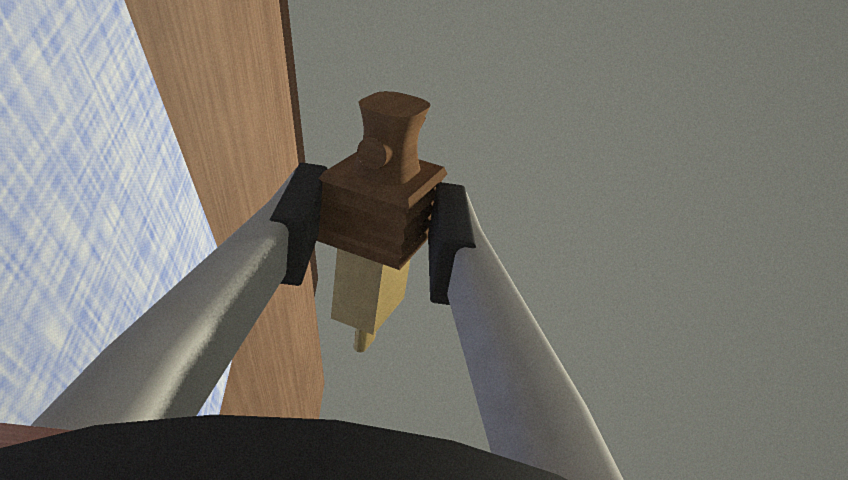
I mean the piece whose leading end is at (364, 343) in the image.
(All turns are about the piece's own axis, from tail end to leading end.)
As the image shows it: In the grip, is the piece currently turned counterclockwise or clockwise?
clockwise

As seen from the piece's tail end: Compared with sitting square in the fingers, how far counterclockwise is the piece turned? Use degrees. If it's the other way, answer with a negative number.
-22

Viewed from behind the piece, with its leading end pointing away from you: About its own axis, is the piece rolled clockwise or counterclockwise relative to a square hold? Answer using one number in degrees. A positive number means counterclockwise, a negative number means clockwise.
-22

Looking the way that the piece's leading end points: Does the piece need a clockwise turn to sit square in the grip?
no
